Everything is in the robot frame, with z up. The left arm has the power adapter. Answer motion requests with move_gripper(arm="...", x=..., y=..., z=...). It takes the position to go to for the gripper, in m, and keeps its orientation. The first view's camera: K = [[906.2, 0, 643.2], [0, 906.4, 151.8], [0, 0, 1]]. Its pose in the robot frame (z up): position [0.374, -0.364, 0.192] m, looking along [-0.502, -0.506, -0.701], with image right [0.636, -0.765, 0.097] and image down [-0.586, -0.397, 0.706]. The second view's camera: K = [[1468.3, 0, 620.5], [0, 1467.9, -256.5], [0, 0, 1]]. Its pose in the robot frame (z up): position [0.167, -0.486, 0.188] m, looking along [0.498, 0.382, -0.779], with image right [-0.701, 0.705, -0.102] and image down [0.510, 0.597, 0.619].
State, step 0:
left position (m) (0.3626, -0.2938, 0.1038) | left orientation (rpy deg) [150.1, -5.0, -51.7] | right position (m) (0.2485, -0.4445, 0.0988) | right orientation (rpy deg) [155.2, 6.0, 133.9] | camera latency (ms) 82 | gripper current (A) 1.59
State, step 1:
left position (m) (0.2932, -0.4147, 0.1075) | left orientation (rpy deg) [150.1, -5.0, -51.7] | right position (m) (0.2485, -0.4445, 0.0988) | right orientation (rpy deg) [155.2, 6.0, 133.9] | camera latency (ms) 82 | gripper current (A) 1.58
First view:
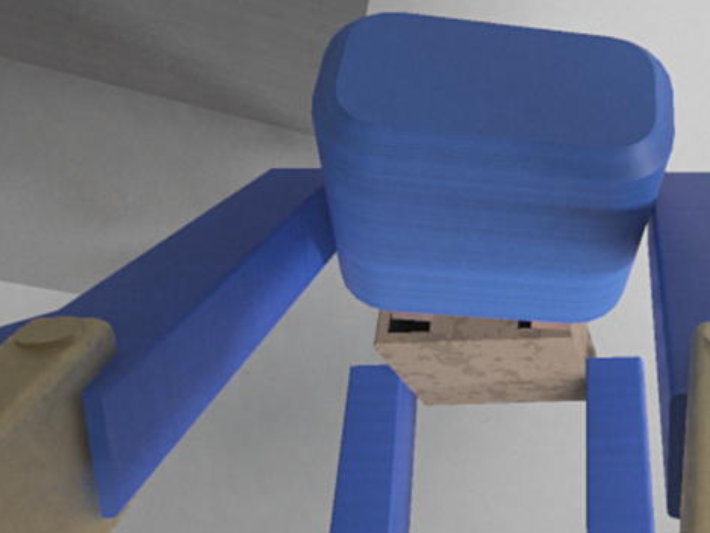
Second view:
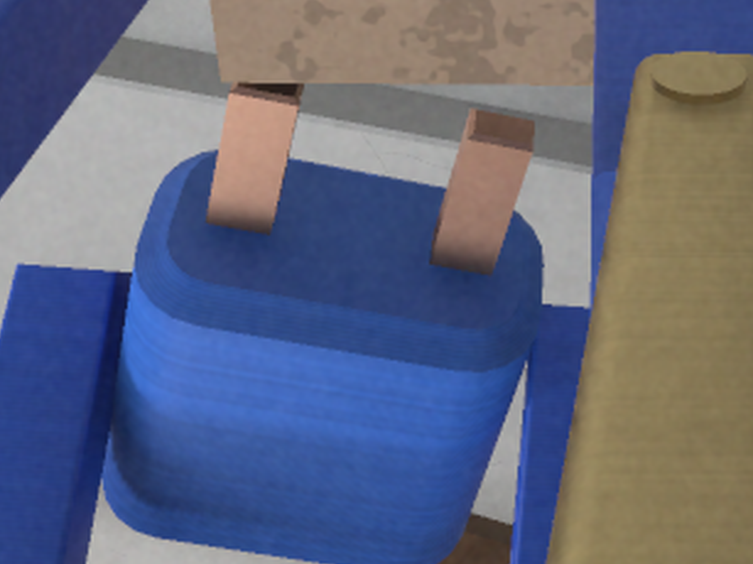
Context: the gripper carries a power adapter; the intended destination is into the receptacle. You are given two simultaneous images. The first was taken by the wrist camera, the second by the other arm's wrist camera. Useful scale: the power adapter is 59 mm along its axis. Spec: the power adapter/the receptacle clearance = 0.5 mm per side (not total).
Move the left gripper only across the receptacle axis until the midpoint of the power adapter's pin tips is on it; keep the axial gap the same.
move_gripper(arm="left", x=0.2917, y=-0.4127, z=0.1056)
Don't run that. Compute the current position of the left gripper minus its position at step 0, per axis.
(-0.0694, -0.1209, 0.0037)
